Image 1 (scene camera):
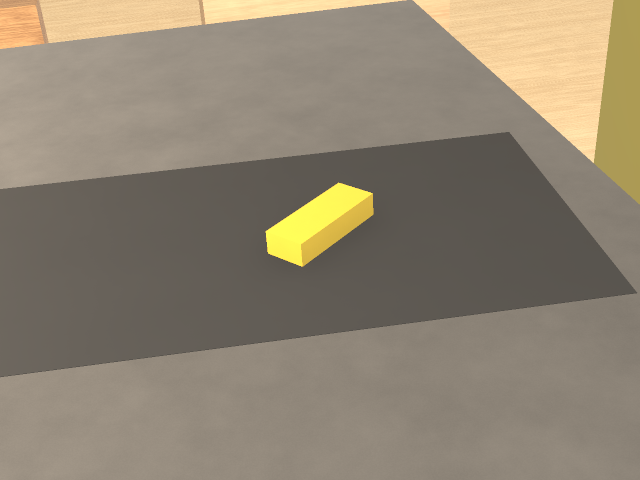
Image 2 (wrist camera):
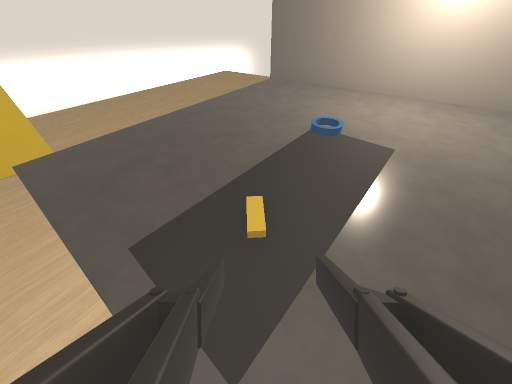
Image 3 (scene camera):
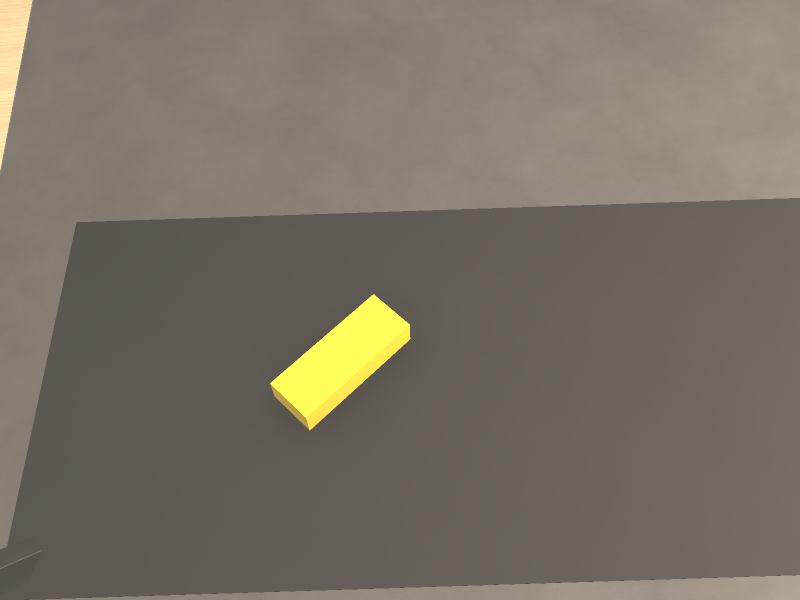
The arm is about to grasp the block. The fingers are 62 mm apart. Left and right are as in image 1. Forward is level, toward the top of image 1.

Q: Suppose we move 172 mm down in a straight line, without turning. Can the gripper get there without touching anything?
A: No
